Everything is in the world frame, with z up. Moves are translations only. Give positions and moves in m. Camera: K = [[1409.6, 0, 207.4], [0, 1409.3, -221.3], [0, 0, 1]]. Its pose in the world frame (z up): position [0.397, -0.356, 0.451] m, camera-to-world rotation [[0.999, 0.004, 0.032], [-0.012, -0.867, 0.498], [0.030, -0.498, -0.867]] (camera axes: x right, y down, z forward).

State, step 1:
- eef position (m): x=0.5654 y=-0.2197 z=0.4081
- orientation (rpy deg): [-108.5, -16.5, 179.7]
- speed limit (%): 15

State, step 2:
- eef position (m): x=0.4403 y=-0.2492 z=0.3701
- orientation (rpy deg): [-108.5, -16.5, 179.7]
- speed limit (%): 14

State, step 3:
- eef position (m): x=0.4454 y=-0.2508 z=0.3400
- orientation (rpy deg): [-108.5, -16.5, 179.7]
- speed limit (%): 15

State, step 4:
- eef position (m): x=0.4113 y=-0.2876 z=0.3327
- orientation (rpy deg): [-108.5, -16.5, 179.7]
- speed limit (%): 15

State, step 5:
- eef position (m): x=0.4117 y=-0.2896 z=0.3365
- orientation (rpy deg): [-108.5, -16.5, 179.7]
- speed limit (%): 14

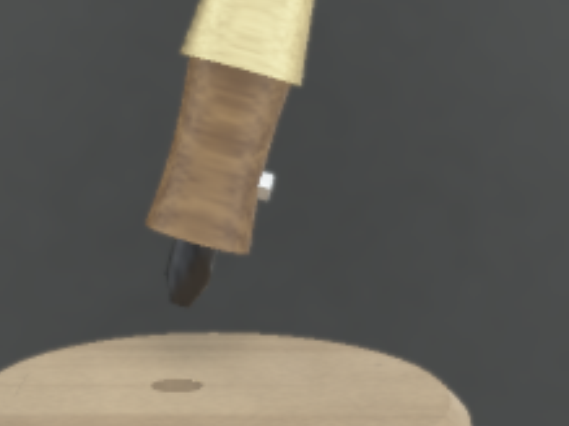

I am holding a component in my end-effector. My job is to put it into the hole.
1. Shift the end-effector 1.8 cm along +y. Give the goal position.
x=0.4117 y=-0.2716 z=0.3365

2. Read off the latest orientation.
[-108.5, -16.5, 179.7]

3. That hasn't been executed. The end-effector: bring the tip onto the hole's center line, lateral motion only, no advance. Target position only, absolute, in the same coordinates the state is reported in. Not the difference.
x=0.4114 y=-0.2906 z=0.3390
